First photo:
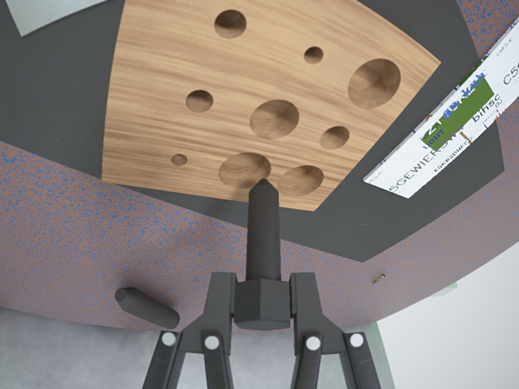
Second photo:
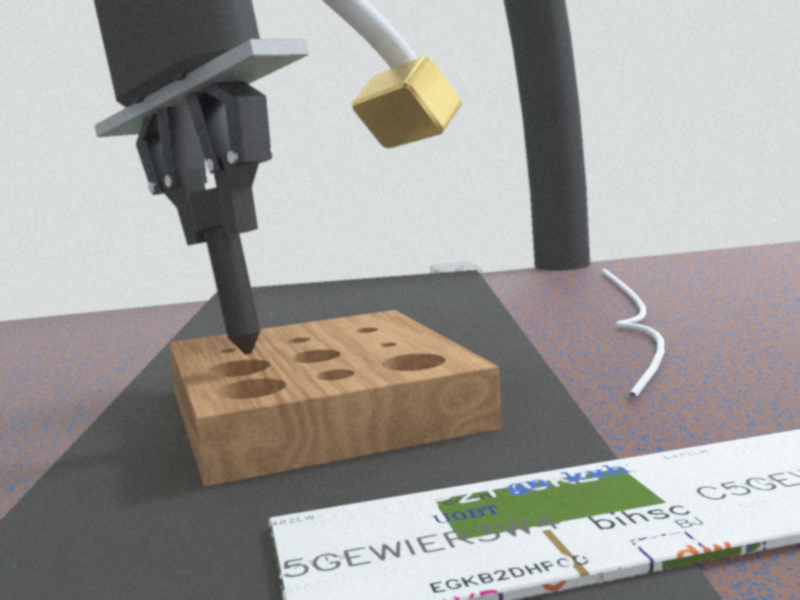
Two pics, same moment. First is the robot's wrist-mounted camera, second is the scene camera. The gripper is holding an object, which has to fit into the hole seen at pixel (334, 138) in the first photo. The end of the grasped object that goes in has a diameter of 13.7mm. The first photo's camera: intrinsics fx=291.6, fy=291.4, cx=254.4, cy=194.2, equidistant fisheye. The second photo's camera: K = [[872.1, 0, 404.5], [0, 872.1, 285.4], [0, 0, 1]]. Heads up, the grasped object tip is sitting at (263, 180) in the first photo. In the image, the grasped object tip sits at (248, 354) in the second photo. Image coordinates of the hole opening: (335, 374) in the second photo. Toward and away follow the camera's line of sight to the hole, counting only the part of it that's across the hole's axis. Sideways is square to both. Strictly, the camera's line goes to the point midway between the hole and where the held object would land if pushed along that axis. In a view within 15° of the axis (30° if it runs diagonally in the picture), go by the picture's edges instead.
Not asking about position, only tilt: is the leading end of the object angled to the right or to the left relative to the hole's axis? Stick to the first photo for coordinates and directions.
Right

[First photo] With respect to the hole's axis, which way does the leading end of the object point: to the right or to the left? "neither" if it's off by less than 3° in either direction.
Right

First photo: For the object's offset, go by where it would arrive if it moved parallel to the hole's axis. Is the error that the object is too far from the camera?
Yes

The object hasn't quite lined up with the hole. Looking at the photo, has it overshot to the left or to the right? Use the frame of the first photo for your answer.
It has overshot to the left.

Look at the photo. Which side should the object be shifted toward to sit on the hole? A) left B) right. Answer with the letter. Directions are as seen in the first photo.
B

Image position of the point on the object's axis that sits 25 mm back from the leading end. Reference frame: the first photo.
(263, 225)

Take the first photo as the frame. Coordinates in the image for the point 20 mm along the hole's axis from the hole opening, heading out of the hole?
(350, 169)

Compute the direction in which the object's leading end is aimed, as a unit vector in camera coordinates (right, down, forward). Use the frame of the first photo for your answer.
[0.02, -0.80, 0.60]

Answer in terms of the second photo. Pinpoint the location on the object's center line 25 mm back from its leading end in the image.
(235, 293)

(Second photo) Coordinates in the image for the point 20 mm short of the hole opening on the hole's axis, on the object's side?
(330, 324)

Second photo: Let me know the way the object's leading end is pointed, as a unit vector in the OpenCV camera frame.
[0.20, 0.98, 0.06]

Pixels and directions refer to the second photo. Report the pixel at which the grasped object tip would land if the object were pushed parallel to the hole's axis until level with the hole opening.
(250, 370)

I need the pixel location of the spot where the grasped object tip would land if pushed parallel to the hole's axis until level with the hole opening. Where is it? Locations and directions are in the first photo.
(261, 169)
